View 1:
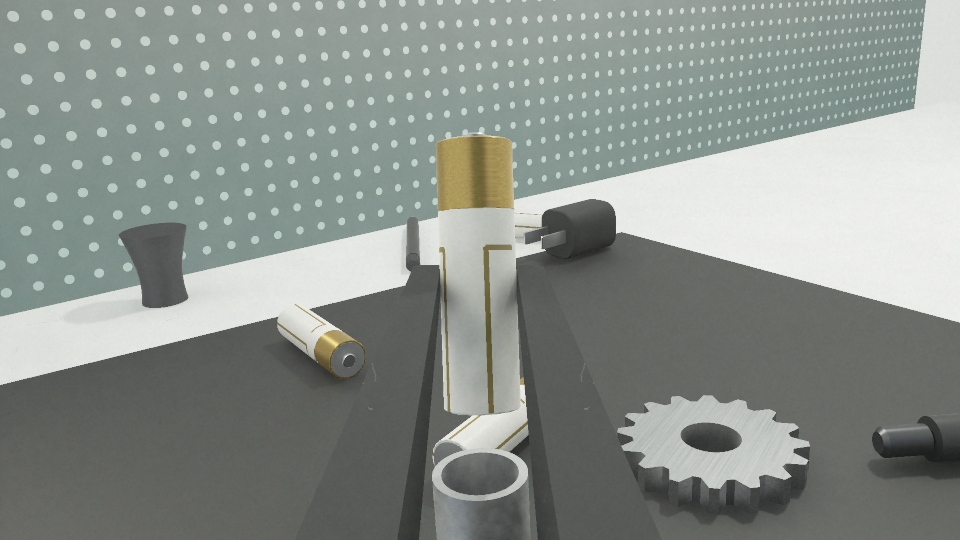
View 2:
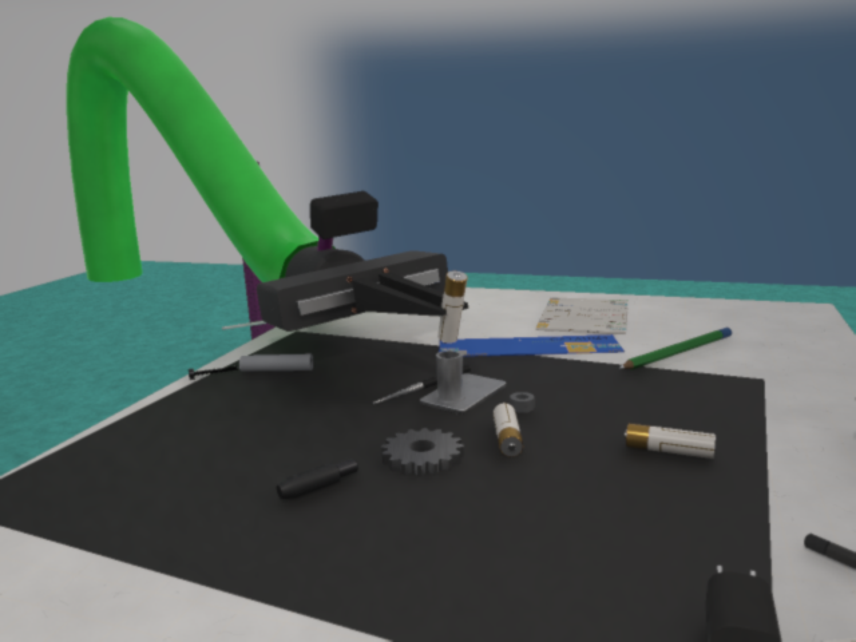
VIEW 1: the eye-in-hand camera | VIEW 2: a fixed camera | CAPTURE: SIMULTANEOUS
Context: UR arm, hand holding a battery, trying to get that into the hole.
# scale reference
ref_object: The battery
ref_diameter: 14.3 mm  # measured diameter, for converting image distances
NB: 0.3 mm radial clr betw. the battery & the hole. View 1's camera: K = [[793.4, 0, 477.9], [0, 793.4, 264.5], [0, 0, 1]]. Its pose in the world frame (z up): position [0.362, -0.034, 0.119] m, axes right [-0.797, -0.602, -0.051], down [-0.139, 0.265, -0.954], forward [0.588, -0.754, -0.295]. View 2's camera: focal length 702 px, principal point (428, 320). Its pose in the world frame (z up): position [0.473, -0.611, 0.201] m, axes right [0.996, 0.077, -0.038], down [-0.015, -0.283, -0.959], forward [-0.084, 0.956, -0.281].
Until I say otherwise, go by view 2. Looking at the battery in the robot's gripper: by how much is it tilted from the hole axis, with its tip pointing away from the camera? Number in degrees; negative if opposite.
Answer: +15
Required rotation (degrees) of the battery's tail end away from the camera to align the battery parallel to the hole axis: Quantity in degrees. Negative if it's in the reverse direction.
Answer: +15
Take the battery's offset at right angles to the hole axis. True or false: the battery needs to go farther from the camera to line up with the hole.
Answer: True
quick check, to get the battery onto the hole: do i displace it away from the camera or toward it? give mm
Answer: away from the camera, 1.1 mm
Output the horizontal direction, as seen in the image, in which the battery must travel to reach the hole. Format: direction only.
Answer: right
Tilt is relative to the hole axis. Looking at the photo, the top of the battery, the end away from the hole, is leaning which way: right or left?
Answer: right
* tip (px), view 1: (482, 409)
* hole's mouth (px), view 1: (480, 472)
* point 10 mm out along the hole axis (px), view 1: (477, 426)
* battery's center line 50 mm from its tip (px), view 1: (473, 141)
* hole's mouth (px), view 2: (448, 354)
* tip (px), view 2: (447, 337)
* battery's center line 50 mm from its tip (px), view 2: (457, 275)
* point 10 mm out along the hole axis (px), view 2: (448, 341)
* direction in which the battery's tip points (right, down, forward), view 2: [-0.11, 0.84, 0.52]
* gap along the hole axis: 13.1 mm
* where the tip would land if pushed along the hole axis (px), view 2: (448, 355)
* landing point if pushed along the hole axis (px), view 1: (485, 470)
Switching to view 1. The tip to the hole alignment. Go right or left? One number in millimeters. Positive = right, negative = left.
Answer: -1.2
